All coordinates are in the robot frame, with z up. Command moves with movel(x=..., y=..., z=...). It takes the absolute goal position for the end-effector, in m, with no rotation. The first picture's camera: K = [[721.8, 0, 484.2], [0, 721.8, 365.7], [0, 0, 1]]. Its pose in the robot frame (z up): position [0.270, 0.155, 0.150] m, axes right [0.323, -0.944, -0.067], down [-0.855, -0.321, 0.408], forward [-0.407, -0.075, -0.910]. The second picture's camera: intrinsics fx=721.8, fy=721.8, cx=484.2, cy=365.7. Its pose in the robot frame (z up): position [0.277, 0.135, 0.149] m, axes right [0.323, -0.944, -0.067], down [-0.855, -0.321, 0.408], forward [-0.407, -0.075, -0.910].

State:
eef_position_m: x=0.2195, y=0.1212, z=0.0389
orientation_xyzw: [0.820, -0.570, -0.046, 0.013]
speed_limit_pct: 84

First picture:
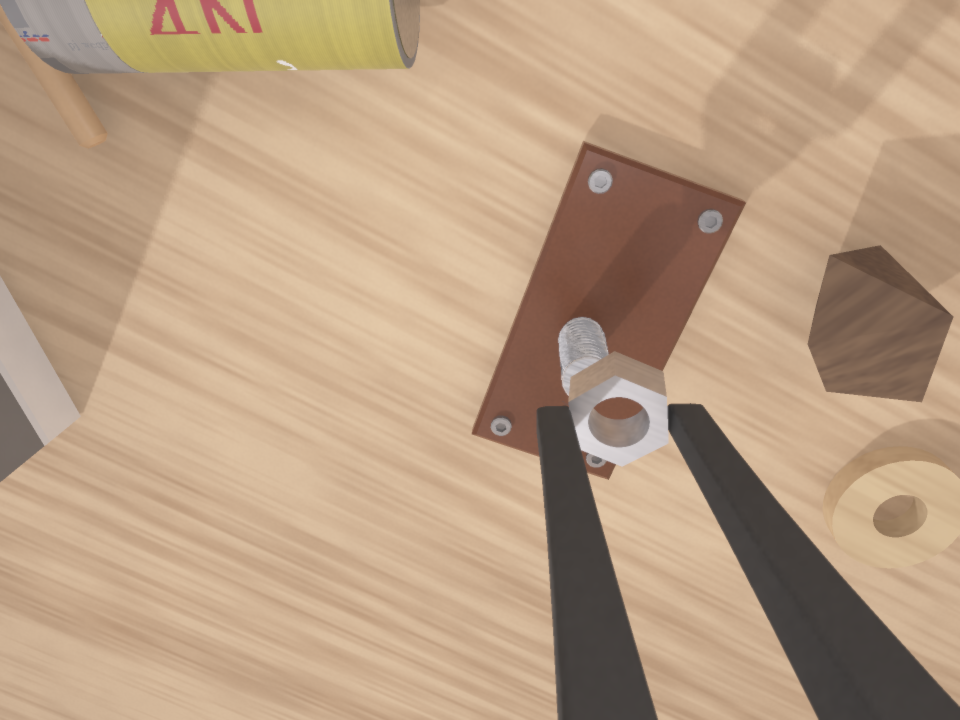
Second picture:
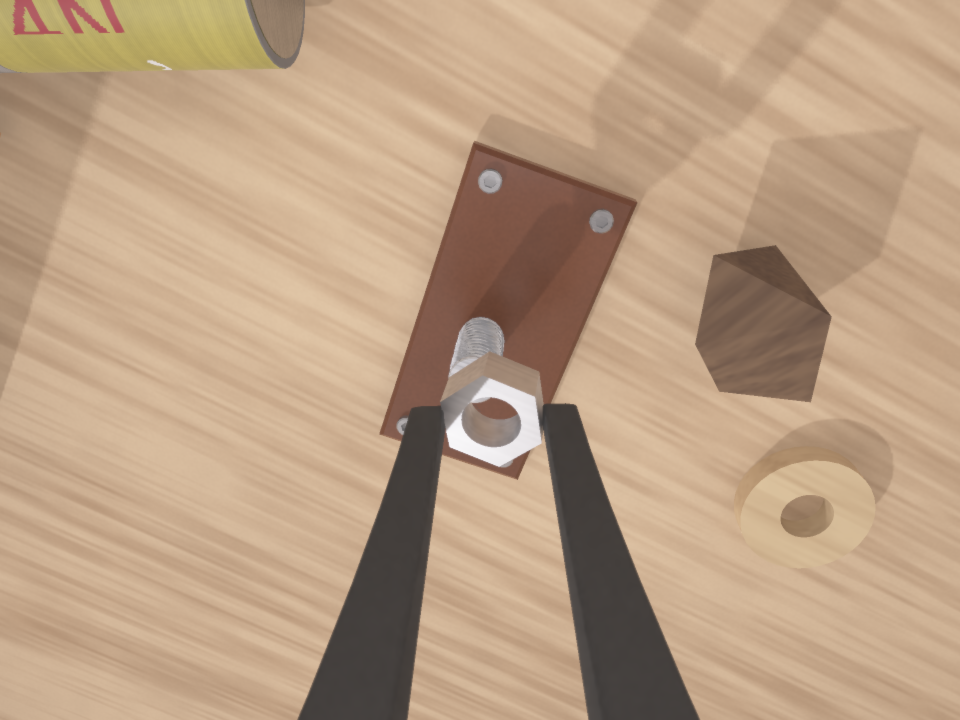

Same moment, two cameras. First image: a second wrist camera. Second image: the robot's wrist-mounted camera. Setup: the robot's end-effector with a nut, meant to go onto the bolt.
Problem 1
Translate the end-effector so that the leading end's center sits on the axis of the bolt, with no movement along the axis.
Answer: movel(x=0.2174, y=0.1256, z=0.0389)
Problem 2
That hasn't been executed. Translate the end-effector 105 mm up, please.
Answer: movel(x=0.2195, y=0.1212, z=0.1439)
